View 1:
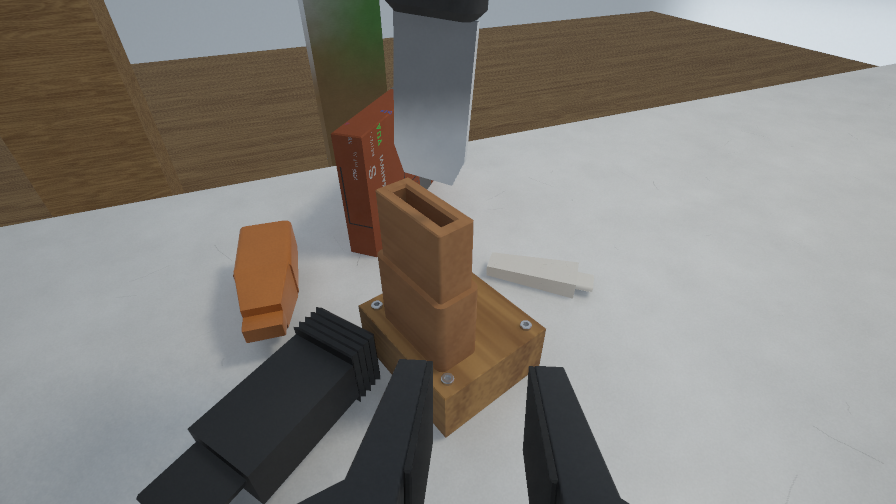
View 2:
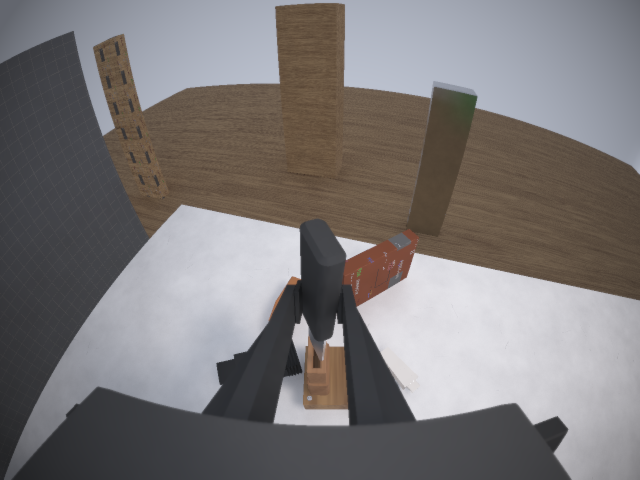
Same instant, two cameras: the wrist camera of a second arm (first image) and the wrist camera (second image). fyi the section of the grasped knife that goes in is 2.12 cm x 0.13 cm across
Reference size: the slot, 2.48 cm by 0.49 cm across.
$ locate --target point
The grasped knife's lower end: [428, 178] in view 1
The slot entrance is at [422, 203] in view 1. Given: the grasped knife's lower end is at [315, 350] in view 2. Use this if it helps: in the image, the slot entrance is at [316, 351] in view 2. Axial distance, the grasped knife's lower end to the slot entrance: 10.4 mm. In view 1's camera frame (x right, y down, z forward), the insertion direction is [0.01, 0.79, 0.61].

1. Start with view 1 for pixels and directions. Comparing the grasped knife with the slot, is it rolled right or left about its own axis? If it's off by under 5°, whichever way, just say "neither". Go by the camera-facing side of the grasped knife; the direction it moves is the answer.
Right

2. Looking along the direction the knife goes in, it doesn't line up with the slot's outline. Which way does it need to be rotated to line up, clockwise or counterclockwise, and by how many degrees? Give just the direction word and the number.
clockwise 25.3

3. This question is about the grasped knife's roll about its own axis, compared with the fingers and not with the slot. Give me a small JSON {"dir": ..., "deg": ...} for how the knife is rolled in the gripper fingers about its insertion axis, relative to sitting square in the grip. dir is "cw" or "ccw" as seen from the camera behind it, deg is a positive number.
{"dir": "ccw", "deg": 25.3}

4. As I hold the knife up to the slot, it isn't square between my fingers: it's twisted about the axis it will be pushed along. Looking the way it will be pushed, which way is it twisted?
Counterclockwise

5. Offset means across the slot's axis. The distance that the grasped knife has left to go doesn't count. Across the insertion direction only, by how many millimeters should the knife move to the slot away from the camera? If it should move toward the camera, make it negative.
+3.4 mm

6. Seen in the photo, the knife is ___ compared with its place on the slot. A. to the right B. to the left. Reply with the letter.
A

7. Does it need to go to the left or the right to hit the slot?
left
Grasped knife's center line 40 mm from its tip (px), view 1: [435, 20]
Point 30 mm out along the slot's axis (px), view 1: [417, 105]
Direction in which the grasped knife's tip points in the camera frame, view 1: [-0.06, 0.80, 0.59]
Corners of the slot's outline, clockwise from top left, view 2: [313, 335], [320, 335], [320, 367], [312, 367]
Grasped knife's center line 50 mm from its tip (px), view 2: [317, 316]
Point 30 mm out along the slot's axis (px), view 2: [314, 332]
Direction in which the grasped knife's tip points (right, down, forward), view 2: [-0.07, 0.69, 0.72]
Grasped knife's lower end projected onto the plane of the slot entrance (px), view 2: [316, 356]
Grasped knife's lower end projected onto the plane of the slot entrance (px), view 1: [429, 209]
